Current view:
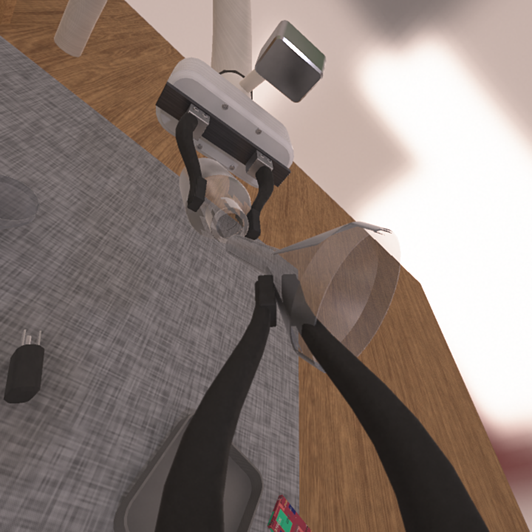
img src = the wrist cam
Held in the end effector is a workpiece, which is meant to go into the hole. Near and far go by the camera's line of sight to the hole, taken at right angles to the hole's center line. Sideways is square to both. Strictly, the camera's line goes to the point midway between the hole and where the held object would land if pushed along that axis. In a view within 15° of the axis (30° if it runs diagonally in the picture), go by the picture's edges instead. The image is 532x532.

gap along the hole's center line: 13.7 mm
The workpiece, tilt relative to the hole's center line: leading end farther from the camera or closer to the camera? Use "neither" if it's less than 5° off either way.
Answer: closer
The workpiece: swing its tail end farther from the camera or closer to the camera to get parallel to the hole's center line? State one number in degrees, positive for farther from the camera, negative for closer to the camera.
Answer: -13
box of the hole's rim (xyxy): [216, 213, 243, 239]
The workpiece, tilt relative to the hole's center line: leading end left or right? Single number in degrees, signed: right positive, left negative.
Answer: -24
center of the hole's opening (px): (229, 226)
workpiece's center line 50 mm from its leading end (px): (305, 277)
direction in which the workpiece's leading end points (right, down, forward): [-0.69, -0.33, 0.65]
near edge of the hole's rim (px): (223, 214)
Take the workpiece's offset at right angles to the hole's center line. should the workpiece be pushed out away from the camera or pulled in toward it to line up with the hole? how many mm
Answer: pulled in toward the camera, 4.9 mm
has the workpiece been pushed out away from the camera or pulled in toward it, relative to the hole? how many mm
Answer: pushed out away from the camera, 4.9 mm
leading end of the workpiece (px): (233, 244)
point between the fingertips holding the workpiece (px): (277, 284)
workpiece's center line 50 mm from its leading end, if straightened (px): (258, 289)
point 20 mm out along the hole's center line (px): (237, 238)
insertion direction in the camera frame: [-0.28, -0.42, 0.86]
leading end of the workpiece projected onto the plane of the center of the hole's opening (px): (229, 235)
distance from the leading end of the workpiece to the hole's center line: 5.7 mm
